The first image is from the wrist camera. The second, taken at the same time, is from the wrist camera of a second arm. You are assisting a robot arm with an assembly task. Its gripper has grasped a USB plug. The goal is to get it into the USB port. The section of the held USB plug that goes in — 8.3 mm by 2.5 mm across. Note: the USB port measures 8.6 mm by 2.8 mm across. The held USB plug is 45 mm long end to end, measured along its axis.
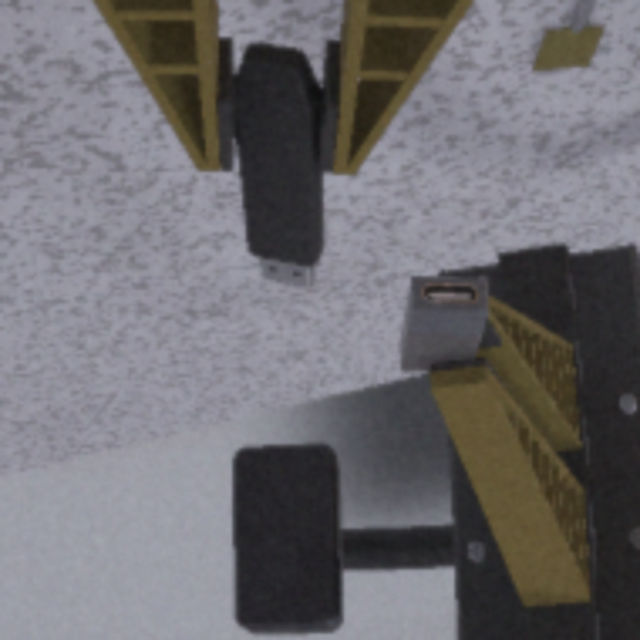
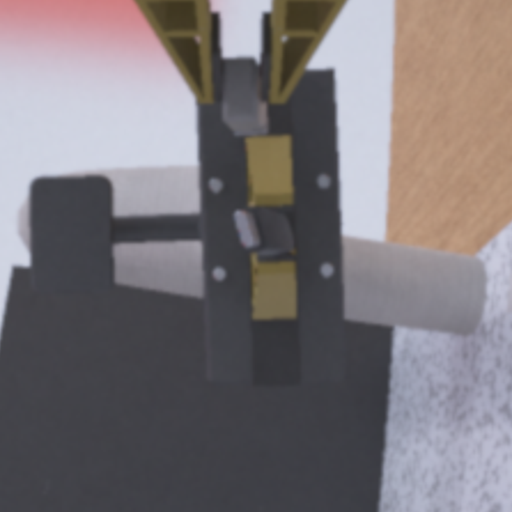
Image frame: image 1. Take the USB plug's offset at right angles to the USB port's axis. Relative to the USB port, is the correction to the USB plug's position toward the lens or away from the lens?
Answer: Away from the lens
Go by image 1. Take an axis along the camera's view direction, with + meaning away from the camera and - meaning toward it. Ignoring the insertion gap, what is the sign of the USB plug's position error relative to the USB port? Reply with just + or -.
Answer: -
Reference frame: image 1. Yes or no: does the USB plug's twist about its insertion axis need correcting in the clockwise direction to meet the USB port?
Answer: No
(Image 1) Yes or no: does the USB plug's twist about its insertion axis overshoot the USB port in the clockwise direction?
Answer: Yes
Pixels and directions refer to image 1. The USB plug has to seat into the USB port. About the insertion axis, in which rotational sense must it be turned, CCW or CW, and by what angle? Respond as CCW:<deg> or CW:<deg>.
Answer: CCW:15
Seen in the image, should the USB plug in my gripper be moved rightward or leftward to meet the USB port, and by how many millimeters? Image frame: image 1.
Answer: Rightward, 25.3 mm
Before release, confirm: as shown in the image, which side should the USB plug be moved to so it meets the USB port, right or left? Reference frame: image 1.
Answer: Right
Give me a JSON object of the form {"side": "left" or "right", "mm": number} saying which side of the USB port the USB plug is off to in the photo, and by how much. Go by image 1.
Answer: {"side": "left", "mm": 25.3}
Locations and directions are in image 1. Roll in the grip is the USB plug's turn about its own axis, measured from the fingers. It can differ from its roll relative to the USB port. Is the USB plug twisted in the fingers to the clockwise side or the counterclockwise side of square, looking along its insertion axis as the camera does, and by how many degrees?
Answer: the clockwise side, 15 degrees
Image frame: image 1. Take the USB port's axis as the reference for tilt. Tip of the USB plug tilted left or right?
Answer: Right
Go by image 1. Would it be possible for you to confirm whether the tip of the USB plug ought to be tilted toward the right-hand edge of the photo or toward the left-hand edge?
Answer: It ought to be tilted toward the left-hand edge.
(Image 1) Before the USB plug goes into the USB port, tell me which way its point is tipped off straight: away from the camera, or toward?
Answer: Toward
